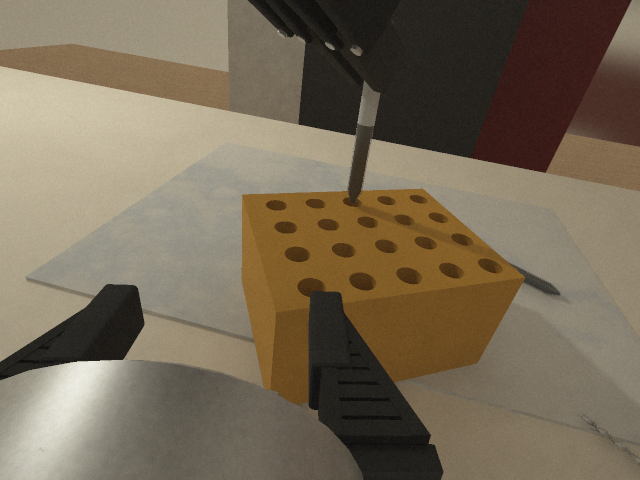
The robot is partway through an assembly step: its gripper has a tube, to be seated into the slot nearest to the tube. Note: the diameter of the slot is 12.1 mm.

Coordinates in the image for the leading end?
(352, 203)
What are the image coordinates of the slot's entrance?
(352, 202)
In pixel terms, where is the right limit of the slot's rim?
(362, 203)
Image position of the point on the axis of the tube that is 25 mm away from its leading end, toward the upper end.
(358, 164)
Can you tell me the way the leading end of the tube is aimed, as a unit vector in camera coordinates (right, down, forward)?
[-0.11, 0.84, 0.53]
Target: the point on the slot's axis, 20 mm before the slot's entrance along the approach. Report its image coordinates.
(358, 171)
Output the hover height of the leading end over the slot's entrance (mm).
0.2
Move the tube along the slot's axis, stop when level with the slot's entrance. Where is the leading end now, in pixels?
(352, 204)
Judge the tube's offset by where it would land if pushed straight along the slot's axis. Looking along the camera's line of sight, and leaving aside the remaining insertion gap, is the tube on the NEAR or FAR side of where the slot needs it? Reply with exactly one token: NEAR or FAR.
NEAR
